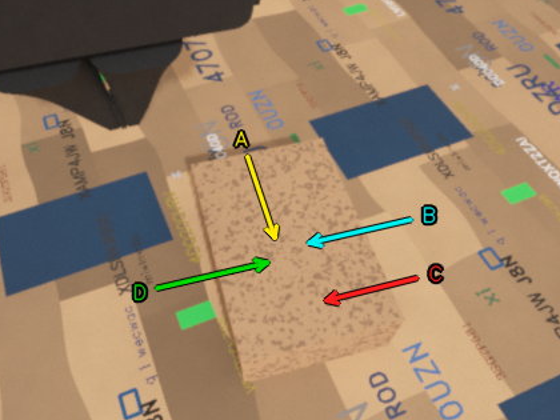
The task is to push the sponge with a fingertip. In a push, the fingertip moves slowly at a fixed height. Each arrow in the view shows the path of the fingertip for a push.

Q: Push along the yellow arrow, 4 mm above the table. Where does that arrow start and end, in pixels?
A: From (247, 156) to (274, 237)

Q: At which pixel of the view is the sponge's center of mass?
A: (285, 252)

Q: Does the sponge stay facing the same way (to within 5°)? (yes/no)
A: yes
